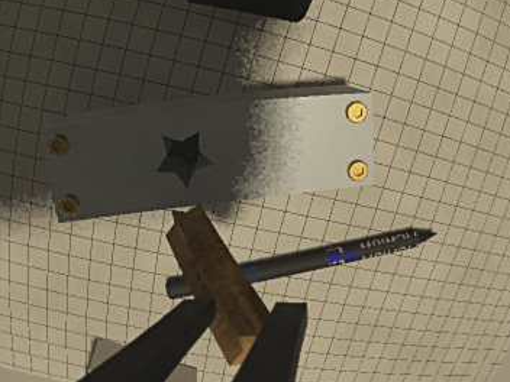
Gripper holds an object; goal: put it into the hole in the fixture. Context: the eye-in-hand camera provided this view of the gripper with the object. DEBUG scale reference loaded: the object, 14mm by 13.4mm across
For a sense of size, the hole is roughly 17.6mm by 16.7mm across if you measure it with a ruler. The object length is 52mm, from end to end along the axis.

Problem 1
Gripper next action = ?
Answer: Swing the object's back end 21° left and 7° closer to the camera, pivoting on its leading end. Turn it 3° counterclockwise, as seen from its back end. Move the object 5 mm left and 18 mm closer to the camera. Then slide it straight in.
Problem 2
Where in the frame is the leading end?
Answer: (187, 223)
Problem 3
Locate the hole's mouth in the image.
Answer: (183, 158)
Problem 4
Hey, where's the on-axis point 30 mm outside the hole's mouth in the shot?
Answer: (174, 187)
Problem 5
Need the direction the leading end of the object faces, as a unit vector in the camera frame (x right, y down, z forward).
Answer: [-0.56, -0.48, 0.68]
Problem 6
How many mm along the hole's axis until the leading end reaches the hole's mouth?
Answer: Hard to tell from nearly end-on: roughly 0 to 13 mm. A side view would help.
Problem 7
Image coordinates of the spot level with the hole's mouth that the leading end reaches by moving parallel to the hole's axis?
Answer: (188, 217)
